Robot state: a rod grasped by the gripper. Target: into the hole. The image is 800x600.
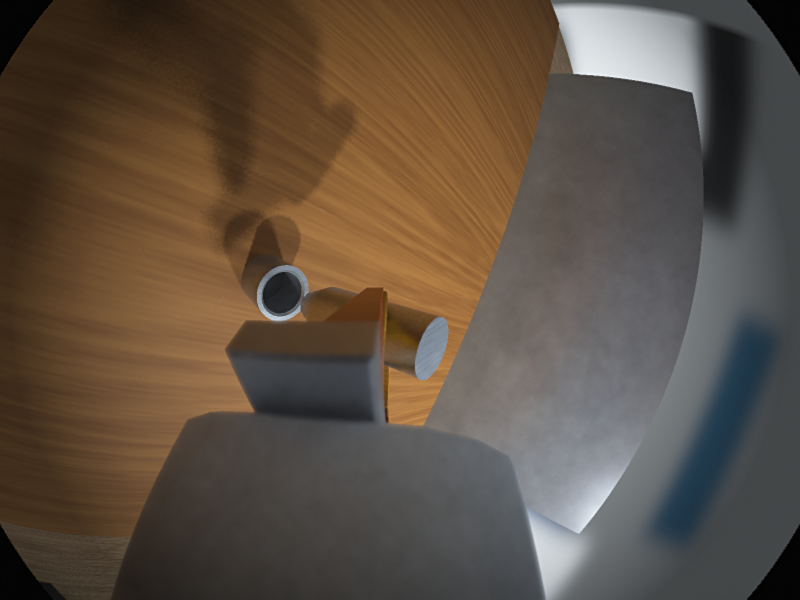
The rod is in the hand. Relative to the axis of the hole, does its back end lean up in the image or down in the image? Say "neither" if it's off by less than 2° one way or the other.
Up

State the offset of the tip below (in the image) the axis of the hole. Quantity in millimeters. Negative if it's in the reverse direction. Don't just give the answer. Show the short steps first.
Tip at (310, 304), hole at (283, 293)
Gap along the axis ≈ 32.1 mm
Pushed straight in, it lands at (284, 286)
Its miss has a component of 6.8 px up in the image
Scale that way ≈ 1.6 px/mm
Offset = 6.8 / 1.6 = 4.2 mm
So: -4.2

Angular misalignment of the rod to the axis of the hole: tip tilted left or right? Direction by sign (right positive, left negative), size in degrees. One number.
-9

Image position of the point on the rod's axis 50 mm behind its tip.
(393, 335)

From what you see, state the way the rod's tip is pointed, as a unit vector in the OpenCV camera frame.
[-0.81, -0.22, 0.54]

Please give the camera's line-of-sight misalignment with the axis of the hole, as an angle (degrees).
30°

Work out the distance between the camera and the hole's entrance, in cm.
16.9 cm
